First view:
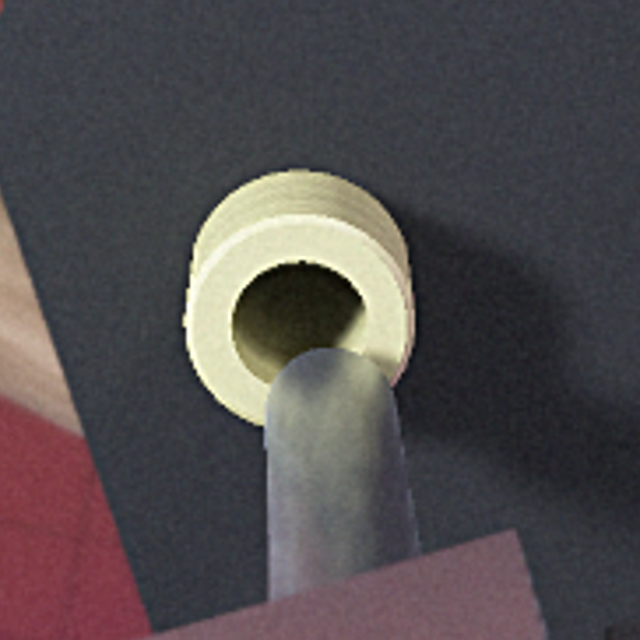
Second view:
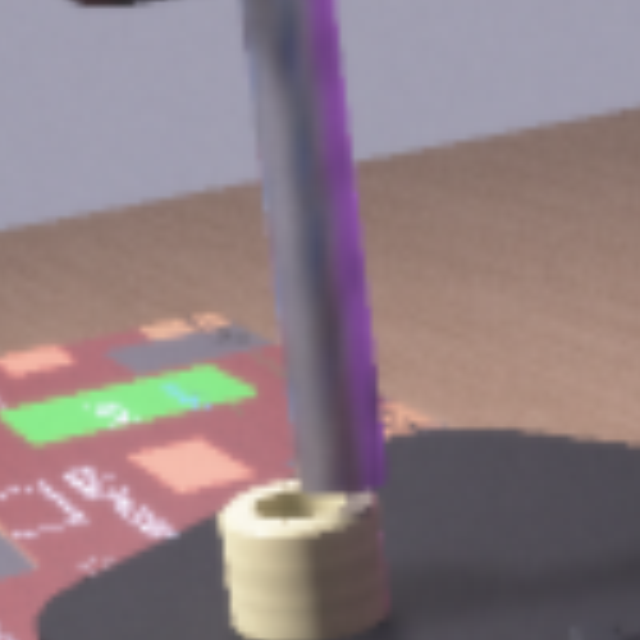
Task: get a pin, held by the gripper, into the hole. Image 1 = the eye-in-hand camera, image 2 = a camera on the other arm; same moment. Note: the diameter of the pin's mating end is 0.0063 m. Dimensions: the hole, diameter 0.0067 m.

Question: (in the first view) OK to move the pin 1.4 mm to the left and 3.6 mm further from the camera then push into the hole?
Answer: No. That move goes the wrong way. Swing the pin's tail end 2° further from the camera, pivoting on its tip. Move the pin 1.4 mm to the left and 3.6 mm nearer to the camera. Then guide it straight in.
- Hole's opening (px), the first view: (300, 327)
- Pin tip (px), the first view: (330, 409)
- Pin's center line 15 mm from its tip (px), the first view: (340, 516)
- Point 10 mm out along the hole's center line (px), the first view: (299, 396)
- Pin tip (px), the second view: (343, 483)
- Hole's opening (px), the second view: (298, 503)
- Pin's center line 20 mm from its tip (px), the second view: (309, 197)
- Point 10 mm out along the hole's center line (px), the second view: (282, 366)
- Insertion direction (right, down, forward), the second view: [0.12, 0.96, 0.25]
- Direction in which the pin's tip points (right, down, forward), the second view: [0.13, 0.97, 0.21]
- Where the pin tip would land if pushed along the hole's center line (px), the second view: (345, 508)
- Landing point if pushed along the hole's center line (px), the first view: (330, 396)
